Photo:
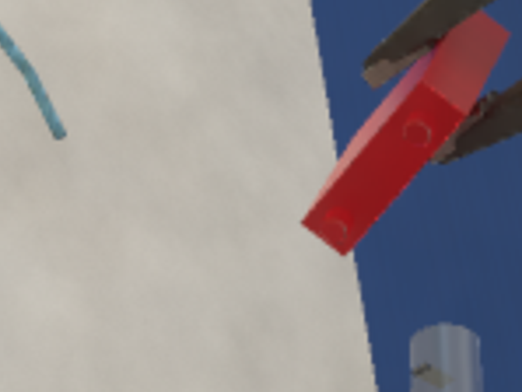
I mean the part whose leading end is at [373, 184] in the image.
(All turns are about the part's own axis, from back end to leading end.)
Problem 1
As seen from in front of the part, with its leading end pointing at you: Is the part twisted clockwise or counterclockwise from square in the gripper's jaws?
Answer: counterclockwise
